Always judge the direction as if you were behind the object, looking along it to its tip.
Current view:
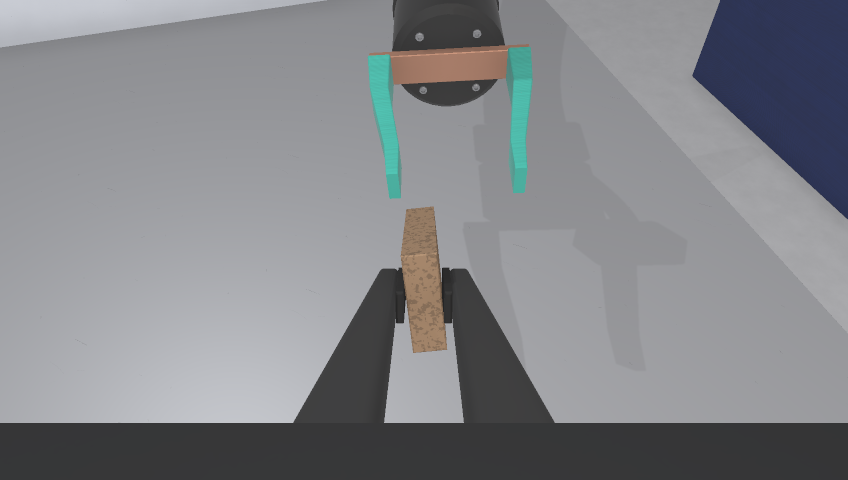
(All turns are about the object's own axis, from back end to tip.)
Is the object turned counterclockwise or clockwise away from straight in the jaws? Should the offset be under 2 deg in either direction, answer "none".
counterclockwise
